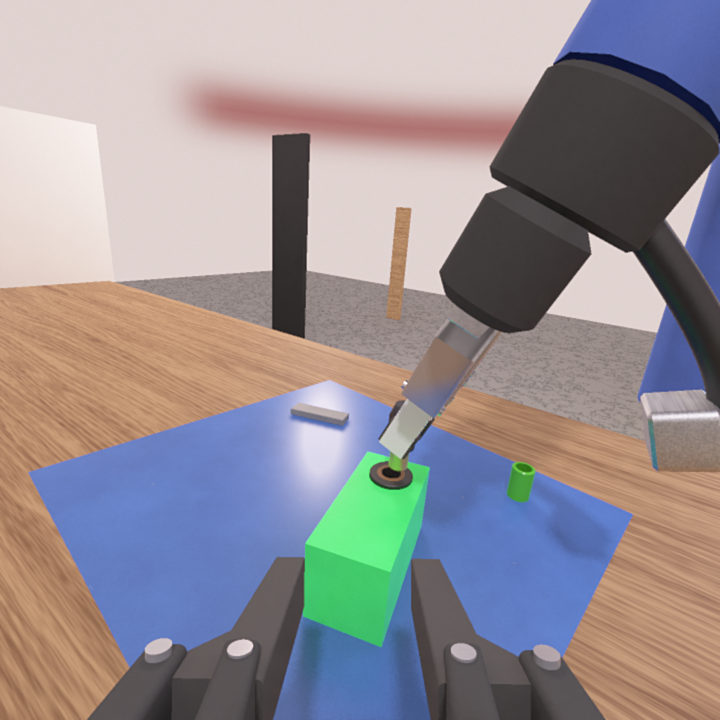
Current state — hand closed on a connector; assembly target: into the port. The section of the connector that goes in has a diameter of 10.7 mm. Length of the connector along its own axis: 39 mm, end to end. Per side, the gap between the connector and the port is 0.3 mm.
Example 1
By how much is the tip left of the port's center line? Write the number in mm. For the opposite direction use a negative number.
-3.4
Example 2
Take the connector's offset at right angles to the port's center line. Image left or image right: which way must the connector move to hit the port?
Image left
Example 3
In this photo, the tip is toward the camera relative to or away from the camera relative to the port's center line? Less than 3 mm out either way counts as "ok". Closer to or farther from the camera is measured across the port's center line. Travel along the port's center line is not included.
ok
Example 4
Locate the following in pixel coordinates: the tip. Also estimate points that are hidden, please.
(397, 467)
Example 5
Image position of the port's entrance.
(391, 472)
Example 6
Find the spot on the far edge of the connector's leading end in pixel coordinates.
(398, 463)
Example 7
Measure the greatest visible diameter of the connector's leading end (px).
13 px
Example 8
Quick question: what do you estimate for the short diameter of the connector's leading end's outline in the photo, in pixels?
7 px
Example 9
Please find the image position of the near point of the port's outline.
(390, 478)
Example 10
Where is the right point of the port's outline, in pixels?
(401, 474)
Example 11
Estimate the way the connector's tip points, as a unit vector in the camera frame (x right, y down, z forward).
[-0.07, 0.94, 0.33]
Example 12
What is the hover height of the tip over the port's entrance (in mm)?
4.7 mm
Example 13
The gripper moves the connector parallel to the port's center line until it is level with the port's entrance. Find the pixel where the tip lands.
(396, 474)
